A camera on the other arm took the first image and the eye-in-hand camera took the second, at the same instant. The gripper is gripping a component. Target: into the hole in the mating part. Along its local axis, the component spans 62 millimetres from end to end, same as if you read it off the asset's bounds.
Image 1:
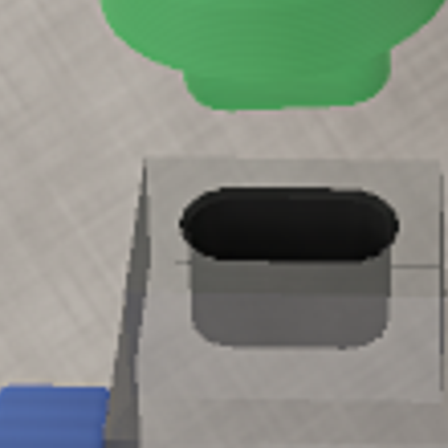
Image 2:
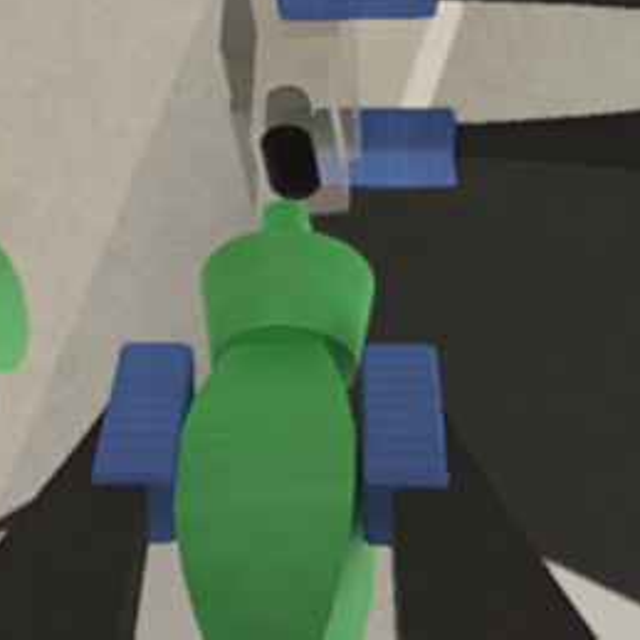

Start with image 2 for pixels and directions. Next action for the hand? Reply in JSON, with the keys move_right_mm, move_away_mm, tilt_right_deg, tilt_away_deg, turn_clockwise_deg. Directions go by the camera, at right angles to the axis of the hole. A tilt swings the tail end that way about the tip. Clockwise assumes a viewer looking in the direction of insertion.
{"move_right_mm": 0.0, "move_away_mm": 0.0, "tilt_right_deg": 0, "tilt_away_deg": -5, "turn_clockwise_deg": 0}
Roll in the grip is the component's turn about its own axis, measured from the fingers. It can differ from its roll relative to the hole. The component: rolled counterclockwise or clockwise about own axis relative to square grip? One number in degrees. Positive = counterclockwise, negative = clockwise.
8
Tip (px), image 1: (288, 81)
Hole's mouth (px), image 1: (289, 224)
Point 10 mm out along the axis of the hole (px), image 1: (288, 83)
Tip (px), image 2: (288, 230)
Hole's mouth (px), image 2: (290, 163)
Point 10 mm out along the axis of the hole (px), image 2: (289, 229)
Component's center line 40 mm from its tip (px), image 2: (276, 604)
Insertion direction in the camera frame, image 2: [0.01, -0.61, 0.79]
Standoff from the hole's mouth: 10.1 mm
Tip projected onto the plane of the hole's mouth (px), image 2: (290, 163)
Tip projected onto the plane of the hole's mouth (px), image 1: (290, 223)
